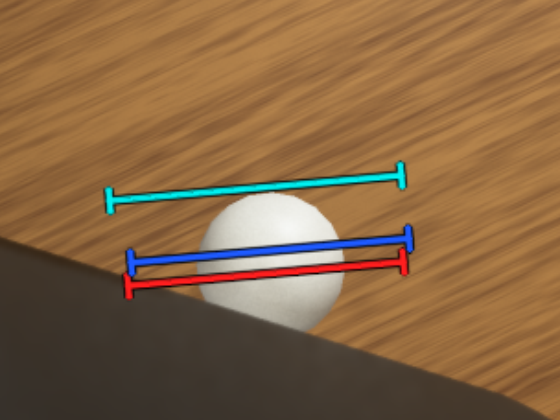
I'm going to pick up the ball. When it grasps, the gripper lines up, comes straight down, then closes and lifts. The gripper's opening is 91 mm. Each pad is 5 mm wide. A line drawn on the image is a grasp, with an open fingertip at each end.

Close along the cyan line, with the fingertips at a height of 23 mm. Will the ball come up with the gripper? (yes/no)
no
